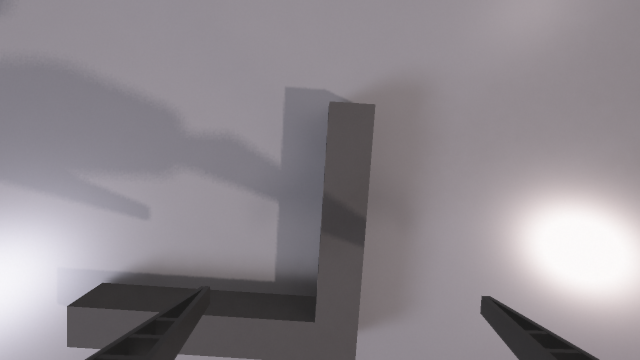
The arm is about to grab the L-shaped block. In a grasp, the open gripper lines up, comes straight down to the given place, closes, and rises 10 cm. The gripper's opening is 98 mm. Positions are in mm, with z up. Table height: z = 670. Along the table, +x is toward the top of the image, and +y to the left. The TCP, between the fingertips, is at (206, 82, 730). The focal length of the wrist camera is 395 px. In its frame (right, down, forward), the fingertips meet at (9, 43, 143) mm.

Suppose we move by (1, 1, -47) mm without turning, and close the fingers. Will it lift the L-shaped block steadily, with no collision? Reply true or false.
true
